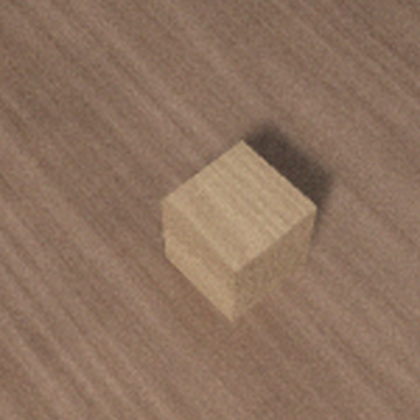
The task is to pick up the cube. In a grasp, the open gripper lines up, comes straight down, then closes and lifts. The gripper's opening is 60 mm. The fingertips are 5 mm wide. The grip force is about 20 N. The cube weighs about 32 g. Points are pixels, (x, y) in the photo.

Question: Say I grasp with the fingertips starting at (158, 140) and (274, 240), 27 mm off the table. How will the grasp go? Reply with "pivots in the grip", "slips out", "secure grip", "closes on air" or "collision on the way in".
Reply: collision on the way in
